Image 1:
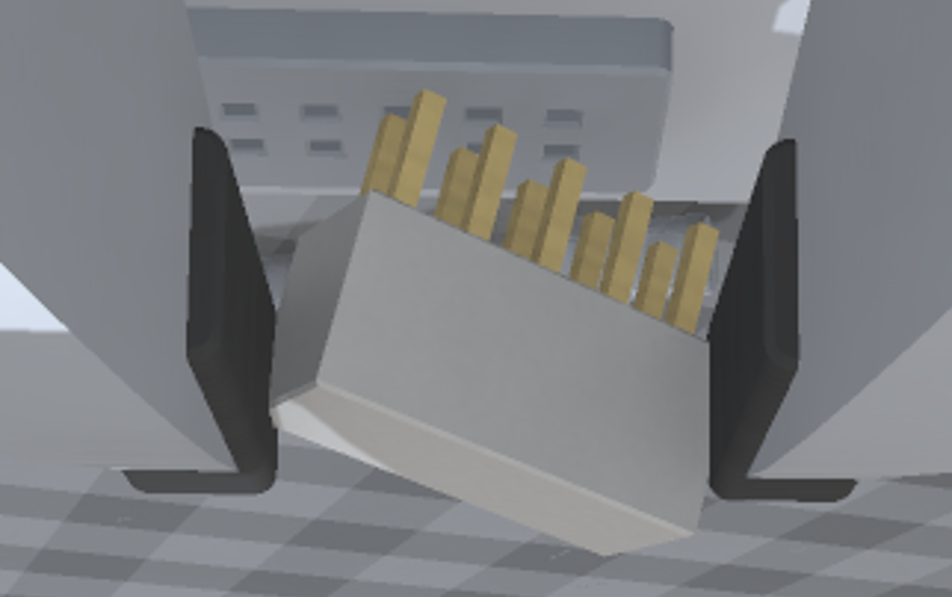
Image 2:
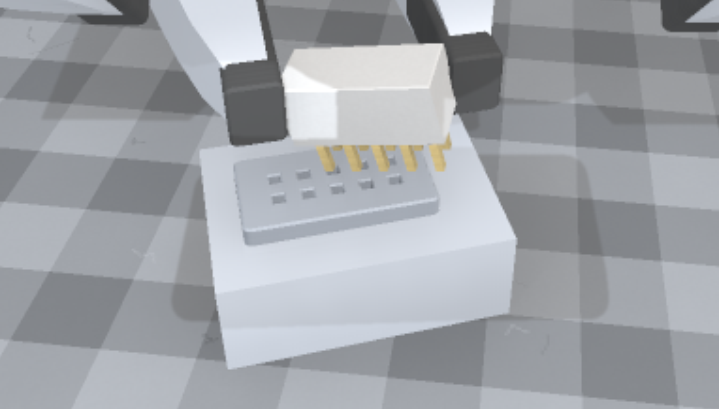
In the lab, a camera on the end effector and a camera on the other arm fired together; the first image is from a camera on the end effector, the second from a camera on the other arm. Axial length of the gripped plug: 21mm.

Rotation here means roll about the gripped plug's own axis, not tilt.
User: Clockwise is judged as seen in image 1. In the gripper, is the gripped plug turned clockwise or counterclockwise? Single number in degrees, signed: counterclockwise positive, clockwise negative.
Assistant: -27
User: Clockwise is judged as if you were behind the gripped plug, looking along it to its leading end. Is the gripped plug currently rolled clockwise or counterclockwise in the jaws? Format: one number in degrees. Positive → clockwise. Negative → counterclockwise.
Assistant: 27
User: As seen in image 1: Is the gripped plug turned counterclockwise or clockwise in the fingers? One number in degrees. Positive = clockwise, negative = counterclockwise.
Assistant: 27
